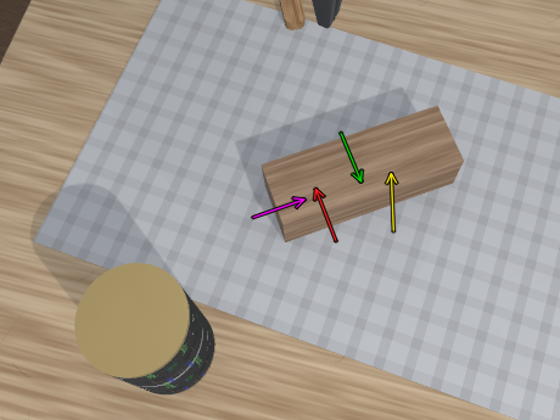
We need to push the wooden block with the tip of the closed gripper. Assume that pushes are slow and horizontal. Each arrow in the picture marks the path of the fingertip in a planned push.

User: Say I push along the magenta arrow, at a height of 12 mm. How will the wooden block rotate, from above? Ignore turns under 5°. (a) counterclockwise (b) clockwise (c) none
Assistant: c
